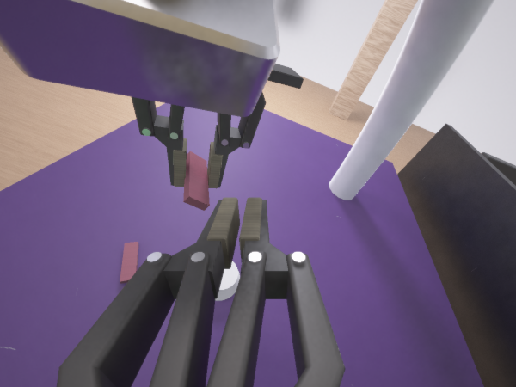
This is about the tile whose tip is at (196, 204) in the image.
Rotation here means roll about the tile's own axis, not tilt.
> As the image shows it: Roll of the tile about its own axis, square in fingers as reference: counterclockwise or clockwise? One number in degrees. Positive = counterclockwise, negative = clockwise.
-32
